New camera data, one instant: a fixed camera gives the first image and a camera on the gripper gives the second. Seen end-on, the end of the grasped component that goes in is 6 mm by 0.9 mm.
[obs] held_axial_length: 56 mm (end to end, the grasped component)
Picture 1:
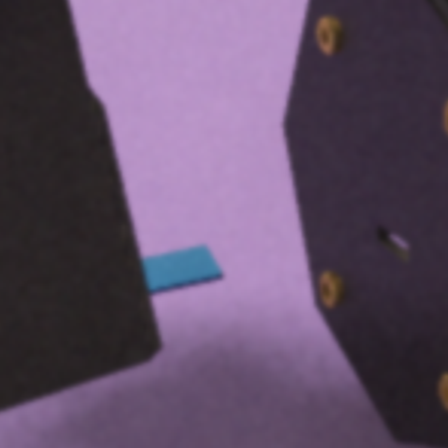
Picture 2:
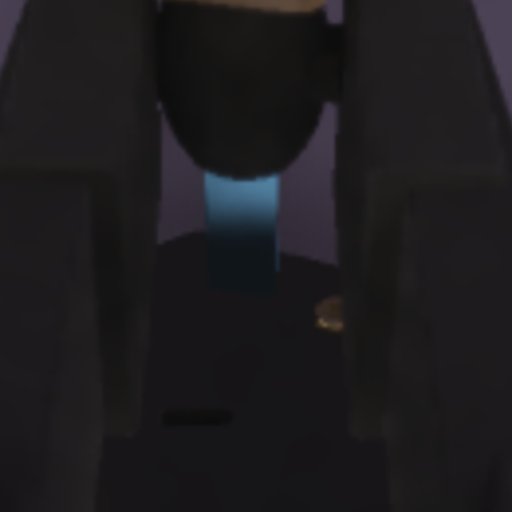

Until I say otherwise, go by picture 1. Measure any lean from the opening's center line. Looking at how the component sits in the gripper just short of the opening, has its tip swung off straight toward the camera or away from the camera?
Its tip has swung 7° toward the camera.
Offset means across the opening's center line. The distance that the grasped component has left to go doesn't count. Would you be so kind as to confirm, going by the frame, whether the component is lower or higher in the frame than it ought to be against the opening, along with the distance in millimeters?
Higher, 2 mm
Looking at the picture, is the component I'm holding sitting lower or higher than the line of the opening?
higher
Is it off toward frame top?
Yes
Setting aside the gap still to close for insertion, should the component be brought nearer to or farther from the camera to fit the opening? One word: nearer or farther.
nearer
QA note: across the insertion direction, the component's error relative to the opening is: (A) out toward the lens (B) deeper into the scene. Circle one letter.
B
